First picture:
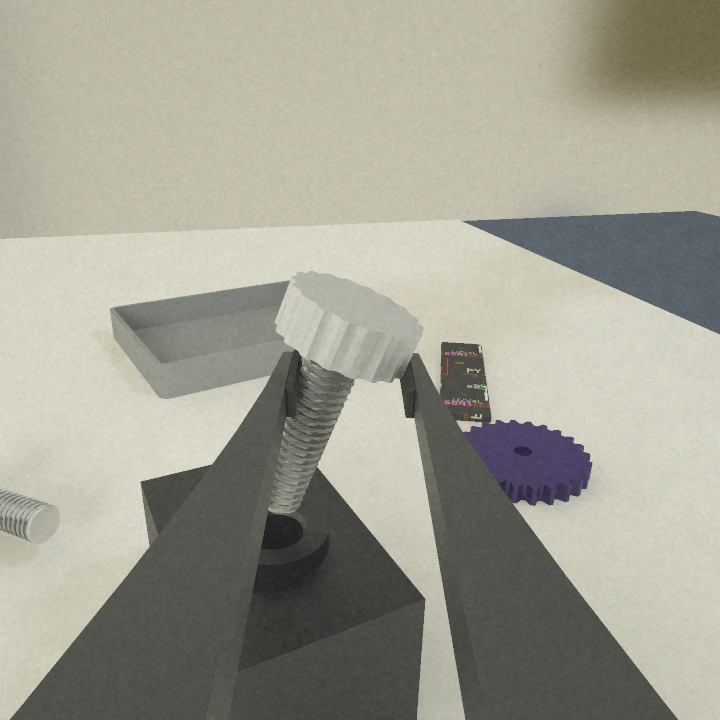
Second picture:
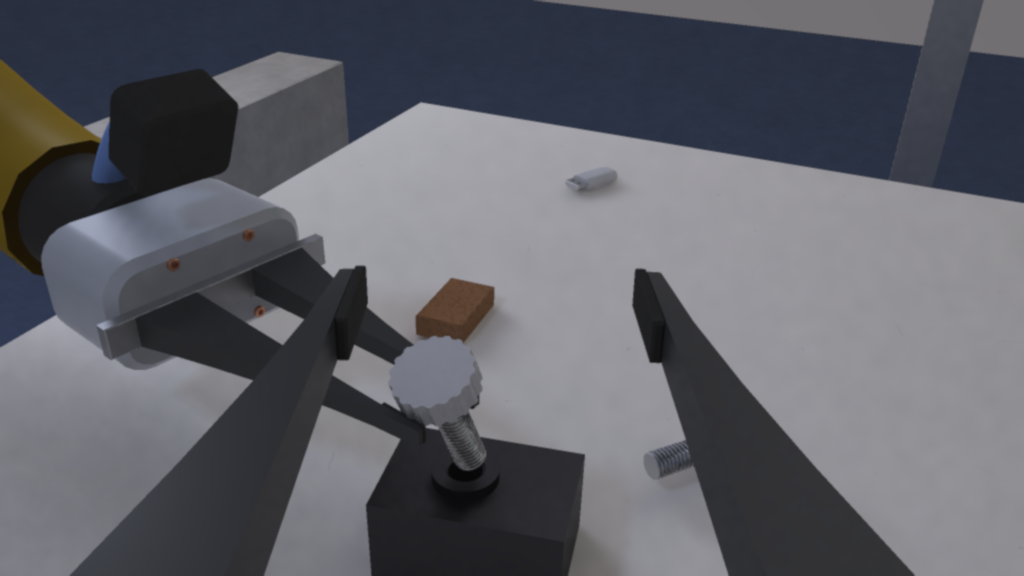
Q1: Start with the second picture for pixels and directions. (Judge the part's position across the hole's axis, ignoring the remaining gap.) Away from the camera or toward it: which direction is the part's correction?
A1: Away from the camera.
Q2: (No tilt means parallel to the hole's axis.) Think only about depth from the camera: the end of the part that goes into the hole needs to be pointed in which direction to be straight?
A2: Toward the camera
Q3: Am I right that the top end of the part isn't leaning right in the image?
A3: Yes
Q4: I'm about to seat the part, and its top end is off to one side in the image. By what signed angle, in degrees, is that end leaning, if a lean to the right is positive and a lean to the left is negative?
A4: -14°
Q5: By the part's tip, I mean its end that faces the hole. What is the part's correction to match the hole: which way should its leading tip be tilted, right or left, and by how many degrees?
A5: Left, 14 degrees
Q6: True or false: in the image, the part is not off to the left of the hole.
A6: True
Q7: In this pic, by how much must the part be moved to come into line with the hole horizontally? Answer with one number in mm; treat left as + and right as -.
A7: +1.8 mm
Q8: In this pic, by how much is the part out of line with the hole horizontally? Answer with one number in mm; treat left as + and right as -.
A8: -1.8 mm
